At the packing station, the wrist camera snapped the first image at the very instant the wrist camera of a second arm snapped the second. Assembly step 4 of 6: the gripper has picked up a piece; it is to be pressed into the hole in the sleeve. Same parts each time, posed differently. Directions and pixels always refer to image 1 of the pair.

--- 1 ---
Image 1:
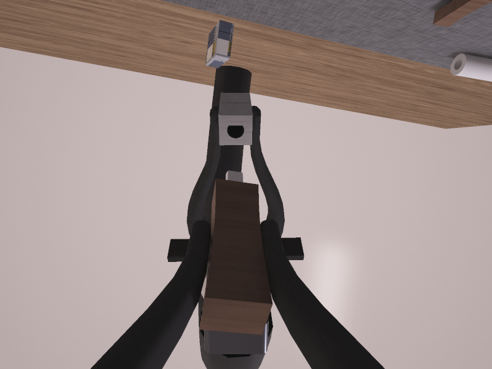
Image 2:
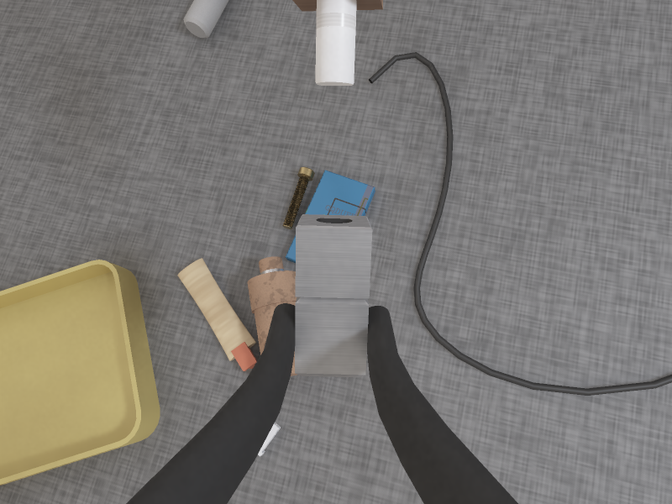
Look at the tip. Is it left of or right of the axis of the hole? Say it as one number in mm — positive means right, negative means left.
-0.6
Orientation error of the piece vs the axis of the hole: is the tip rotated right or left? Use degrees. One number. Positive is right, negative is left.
0
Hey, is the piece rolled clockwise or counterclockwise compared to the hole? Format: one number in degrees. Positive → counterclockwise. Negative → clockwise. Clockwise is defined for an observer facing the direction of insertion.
-10
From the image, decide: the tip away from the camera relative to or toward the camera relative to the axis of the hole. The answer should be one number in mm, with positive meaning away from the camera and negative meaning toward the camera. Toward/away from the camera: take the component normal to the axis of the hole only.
+8.2
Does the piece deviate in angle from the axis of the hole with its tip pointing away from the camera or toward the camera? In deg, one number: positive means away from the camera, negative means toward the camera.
0
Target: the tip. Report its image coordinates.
(234, 175)
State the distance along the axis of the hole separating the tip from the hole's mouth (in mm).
26.8 mm

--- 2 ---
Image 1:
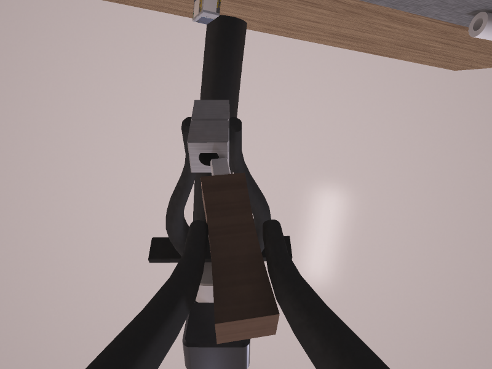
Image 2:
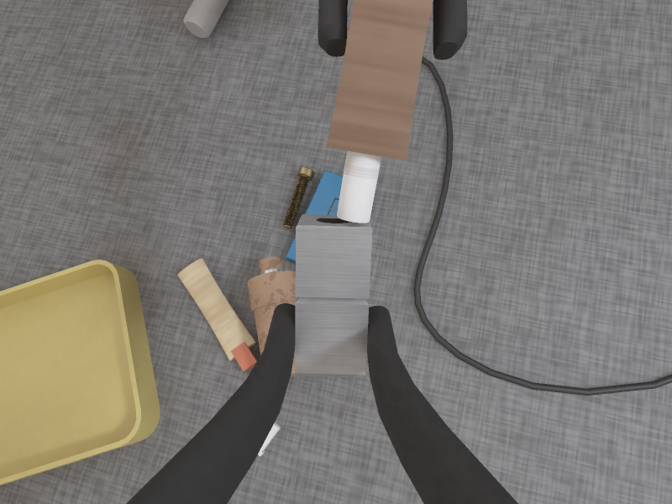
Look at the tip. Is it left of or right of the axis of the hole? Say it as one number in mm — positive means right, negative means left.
+4.1
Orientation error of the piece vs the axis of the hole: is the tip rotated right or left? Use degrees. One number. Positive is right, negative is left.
-8
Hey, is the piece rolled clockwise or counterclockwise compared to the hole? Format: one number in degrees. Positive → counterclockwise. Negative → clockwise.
0
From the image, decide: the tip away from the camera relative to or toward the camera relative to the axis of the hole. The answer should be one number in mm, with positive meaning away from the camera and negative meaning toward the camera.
+1.2
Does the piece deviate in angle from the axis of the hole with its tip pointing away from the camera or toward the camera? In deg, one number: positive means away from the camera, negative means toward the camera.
-1
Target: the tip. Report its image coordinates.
(219, 162)
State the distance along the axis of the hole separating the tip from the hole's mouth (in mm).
0.6 mm

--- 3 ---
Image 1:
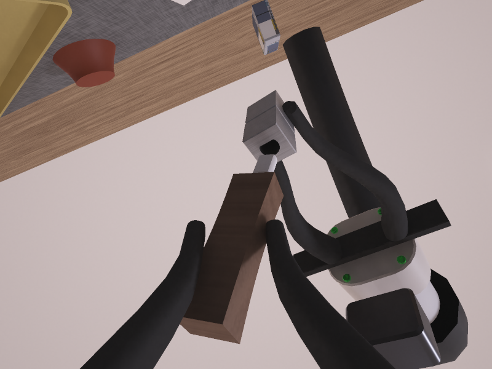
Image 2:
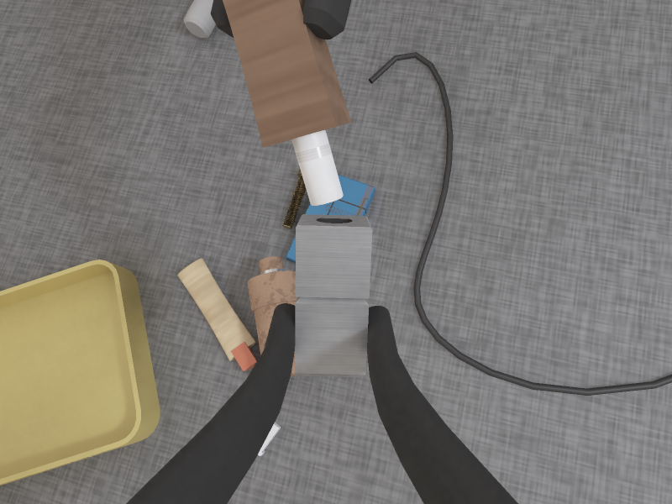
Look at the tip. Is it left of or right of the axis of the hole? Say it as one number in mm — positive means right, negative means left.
-0.4
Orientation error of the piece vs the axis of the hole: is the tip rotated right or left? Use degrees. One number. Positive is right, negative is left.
+13
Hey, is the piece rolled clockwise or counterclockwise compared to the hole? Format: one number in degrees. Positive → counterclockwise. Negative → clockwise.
-16
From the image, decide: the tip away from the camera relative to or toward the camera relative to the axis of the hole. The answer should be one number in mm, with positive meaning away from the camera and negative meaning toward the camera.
+2.3
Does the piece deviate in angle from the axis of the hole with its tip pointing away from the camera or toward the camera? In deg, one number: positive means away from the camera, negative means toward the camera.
-11
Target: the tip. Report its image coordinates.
(268, 158)
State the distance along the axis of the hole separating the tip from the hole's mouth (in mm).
4.4 mm

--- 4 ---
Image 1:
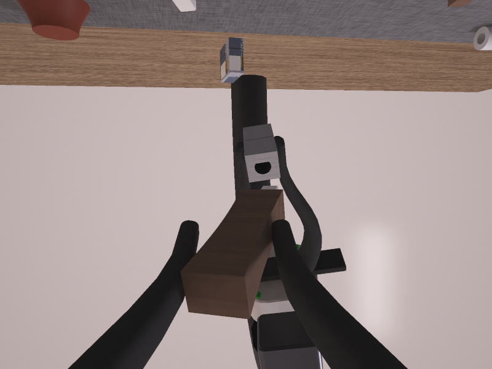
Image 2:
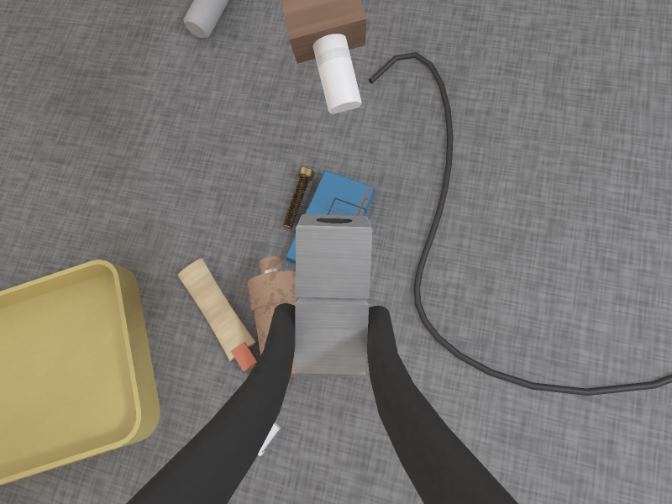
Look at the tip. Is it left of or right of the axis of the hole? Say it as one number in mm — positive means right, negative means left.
+1.7
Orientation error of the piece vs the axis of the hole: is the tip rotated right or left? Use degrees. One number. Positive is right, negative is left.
+15
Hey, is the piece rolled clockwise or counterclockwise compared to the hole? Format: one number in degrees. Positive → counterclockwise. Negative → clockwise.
-1
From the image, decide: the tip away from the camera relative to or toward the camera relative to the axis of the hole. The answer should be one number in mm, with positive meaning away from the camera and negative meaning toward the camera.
-2.0
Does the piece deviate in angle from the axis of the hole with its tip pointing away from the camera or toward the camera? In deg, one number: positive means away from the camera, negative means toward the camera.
+13
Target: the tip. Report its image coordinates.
(270, 190)
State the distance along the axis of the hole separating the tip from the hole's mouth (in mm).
23.4 mm
